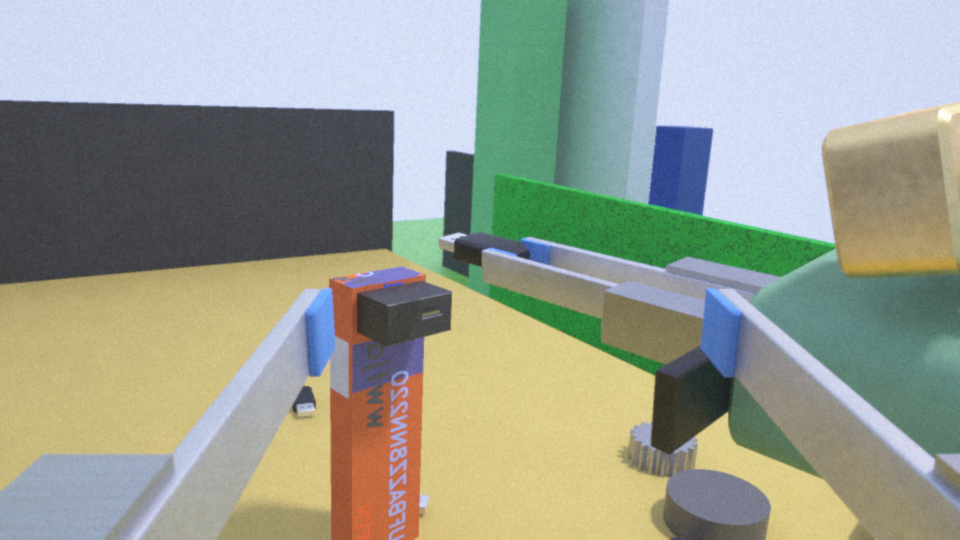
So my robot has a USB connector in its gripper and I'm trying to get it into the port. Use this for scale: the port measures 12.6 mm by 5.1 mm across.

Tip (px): (448, 240)
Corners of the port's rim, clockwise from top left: (422, 309), (443, 304), (443, 314), (421, 319)
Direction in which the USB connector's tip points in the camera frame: [-0.69, -0.21, 0.69]
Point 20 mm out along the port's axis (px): (461, 323)
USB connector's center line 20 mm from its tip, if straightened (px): (480, 249)
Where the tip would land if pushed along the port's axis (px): (430, 235)
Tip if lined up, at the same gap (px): (450, 318)
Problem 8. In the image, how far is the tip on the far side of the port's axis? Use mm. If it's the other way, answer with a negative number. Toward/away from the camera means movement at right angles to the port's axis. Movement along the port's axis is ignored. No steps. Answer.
-16
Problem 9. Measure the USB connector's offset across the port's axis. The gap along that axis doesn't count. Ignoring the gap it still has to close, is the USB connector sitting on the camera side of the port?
Yes
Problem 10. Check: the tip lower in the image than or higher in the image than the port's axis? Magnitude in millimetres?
Higher, 33 mm
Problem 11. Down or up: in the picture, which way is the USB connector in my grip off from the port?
up
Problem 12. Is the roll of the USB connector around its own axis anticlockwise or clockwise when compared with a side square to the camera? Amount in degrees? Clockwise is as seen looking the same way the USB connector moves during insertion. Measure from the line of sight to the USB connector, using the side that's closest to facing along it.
Anticlockwise, 22°
